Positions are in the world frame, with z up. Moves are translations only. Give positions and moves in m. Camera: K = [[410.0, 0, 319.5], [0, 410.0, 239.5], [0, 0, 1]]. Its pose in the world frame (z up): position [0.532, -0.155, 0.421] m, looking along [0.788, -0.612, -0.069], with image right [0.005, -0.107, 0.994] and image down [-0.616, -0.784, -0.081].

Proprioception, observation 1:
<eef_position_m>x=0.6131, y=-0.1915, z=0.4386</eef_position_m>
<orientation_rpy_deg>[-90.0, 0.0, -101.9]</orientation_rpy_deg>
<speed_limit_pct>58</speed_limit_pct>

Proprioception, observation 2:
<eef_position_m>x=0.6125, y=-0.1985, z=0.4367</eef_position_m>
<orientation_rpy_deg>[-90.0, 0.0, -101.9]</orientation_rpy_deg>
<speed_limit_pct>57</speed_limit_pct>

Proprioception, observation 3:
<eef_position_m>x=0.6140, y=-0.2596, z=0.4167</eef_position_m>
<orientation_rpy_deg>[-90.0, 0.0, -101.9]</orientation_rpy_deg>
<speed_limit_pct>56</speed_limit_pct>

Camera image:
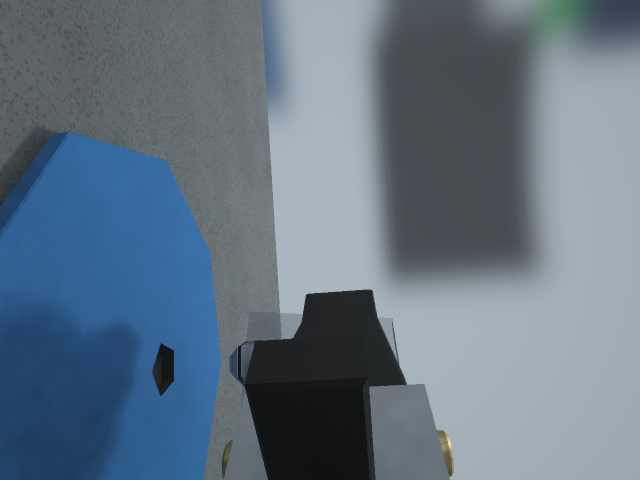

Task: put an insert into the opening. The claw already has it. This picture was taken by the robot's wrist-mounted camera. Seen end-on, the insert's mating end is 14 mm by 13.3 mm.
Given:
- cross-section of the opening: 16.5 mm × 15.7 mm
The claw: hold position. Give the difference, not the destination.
x=0.0000, y=0.0000, z=0.0000
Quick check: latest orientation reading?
[-90.0, 0.0, -101.9]
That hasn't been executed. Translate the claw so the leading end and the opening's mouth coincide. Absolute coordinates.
x=0.6177, y=-0.2645, z=0.3923
